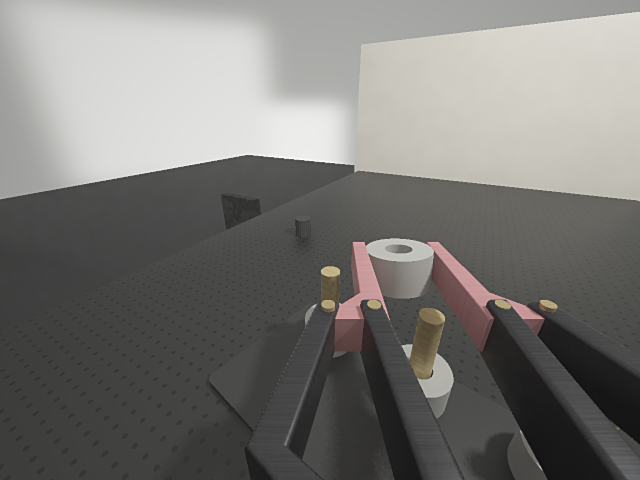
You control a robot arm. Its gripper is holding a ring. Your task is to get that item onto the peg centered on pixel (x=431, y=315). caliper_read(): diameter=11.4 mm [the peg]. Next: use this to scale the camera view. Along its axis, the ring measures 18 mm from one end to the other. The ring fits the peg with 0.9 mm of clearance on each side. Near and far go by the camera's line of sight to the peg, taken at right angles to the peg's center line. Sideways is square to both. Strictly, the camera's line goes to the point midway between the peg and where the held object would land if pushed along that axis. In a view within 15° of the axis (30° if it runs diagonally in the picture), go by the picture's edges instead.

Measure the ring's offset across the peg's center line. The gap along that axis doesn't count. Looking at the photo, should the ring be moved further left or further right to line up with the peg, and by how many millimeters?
Further right, 18 mm
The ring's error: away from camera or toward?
Away from the camera.
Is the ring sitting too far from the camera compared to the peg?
Yes
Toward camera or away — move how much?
11 mm toward the camera.
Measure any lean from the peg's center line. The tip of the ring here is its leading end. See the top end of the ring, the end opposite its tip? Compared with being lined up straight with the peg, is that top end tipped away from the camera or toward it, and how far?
Away from the camera, 6 degrees.
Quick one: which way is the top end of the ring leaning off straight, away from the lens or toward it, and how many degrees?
Away from the lens, 6°
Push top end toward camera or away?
toward
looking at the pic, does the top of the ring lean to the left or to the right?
left
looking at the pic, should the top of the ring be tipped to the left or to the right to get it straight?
right
